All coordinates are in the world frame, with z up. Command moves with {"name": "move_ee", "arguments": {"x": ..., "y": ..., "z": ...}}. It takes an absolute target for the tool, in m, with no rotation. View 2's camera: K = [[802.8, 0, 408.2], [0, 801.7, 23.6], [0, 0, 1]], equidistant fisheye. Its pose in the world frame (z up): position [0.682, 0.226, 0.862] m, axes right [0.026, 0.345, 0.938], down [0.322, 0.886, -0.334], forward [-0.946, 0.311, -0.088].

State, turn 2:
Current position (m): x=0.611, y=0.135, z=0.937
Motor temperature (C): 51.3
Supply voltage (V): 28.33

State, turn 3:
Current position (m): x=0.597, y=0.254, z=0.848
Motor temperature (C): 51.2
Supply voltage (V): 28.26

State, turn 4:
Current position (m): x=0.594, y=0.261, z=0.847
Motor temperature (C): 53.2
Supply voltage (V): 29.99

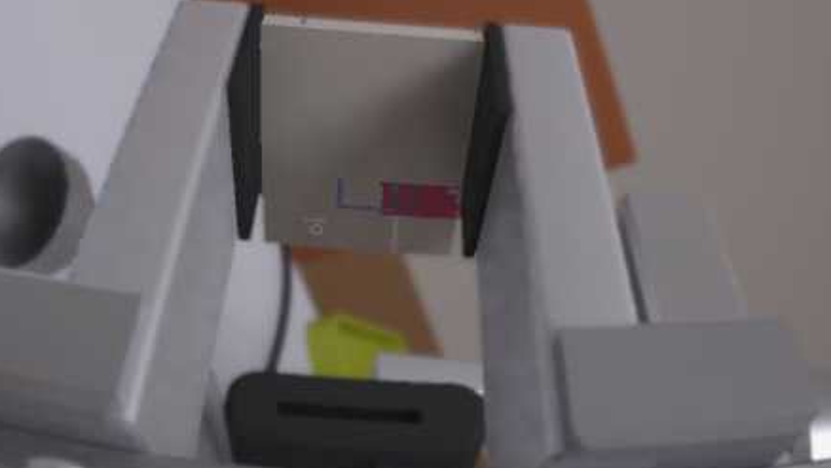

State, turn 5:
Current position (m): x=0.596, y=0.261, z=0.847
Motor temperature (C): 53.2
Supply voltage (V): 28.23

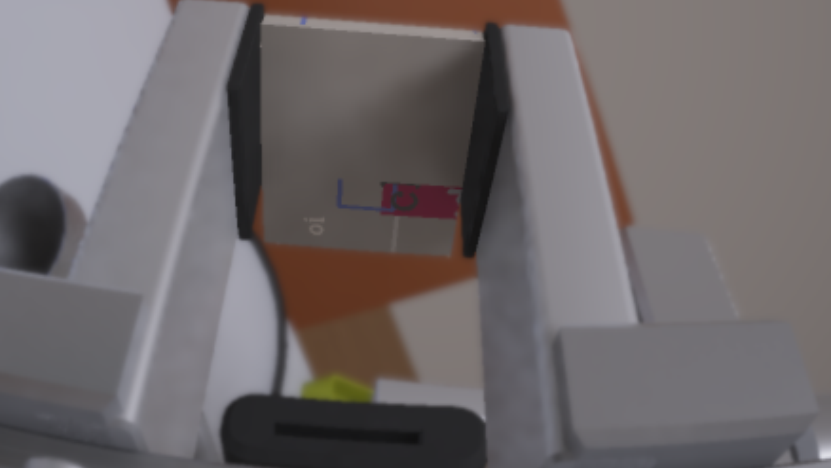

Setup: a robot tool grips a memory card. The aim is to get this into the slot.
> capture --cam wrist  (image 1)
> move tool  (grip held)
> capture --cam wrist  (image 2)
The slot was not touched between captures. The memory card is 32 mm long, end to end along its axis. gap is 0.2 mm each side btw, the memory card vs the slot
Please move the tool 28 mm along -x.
{"name": "move_ee", "arguments": {"x": 0.568, "y": 0.261, "z": 0.847}}
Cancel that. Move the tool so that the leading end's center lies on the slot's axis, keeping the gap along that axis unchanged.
{"name": "move_ee", "arguments": {"x": 0.596, "y": 0.261, "z": 0.847}}
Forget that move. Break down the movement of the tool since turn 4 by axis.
x=0.002, y=0.000, z=0.000
